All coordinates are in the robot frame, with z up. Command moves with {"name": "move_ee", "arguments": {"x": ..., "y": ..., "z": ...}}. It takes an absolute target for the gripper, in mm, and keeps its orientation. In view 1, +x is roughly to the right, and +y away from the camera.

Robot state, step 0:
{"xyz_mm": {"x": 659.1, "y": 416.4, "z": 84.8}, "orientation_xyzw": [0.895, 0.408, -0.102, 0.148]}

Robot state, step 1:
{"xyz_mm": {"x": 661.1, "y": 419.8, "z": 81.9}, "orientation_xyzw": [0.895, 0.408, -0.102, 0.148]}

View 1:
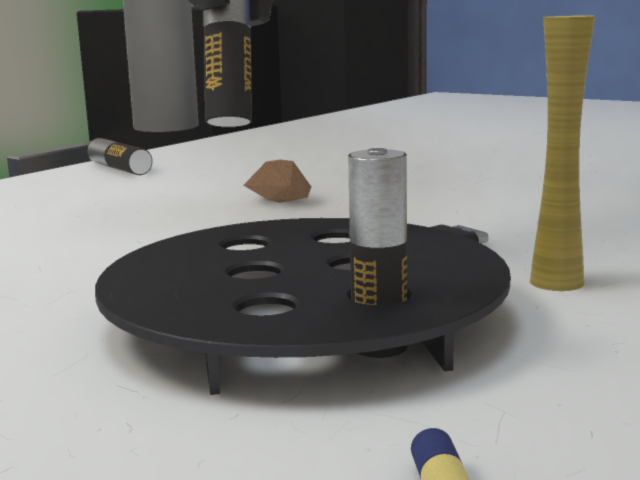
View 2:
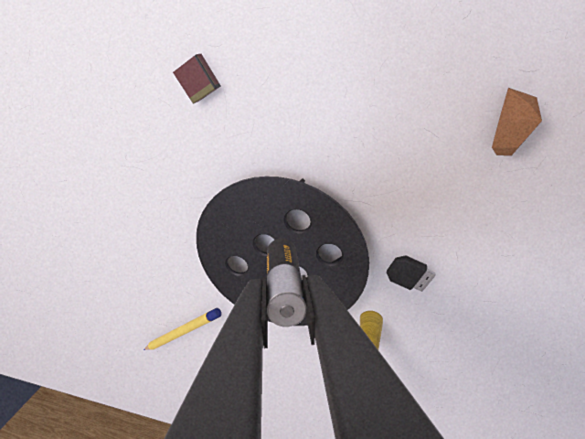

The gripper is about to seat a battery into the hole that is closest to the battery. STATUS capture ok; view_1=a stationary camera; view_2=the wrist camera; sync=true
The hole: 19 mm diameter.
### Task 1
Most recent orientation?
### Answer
[0.895, 0.408, -0.102, 0.148]
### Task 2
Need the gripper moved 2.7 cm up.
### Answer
{"name": "move_ee", "arguments": {"x": 661.1, "y": 419.8, "z": 108.9}}
